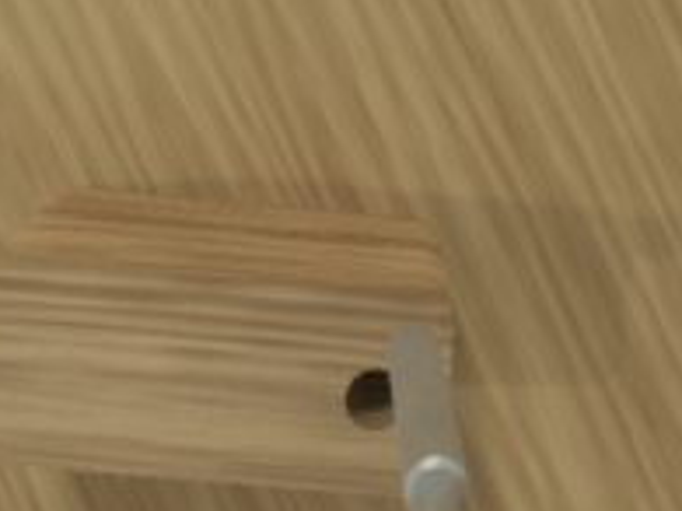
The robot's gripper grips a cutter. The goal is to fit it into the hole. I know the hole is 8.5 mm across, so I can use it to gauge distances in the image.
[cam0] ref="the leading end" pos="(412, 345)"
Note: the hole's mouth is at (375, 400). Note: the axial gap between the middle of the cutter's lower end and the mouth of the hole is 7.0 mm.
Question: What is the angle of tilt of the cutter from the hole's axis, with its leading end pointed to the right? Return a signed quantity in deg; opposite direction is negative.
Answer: -1

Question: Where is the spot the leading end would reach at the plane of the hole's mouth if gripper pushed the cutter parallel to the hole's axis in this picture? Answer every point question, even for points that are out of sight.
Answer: (410, 325)

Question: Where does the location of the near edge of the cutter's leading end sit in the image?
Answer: (411, 325)

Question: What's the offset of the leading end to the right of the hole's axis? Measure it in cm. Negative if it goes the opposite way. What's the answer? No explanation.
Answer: 0.56

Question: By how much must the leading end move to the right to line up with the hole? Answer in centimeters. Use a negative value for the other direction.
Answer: -0.56

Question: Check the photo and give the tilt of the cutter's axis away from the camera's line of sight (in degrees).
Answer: 22°

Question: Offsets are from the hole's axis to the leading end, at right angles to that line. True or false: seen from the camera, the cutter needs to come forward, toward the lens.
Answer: False

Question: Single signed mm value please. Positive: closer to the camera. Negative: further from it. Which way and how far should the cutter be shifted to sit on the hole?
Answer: -9.7

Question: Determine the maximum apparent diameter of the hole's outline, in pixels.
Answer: 62 px

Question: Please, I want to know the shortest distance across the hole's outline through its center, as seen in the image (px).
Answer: 60 px

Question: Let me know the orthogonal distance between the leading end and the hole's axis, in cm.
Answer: 1.12 cm
